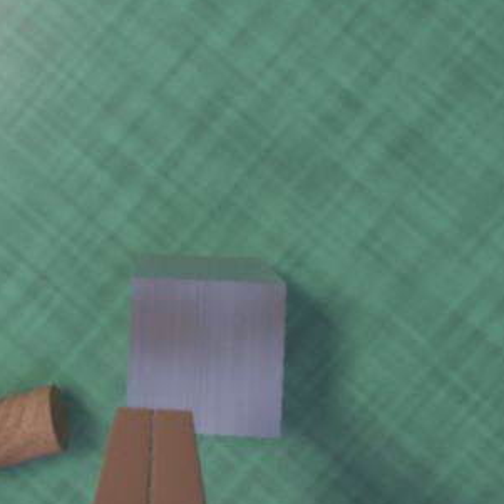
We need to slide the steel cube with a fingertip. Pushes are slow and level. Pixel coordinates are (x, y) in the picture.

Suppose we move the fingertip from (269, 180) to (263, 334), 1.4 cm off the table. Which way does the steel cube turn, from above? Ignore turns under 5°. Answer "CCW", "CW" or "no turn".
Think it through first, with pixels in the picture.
In the picture, it goes mostly down.
The center of mass is at (201, 335). Projected to the push's height, it's at (199, 328).
The push's line passes right of the center of mass.
Pushing down, right of the center of mass, turns it clockwise.
Answer: CW
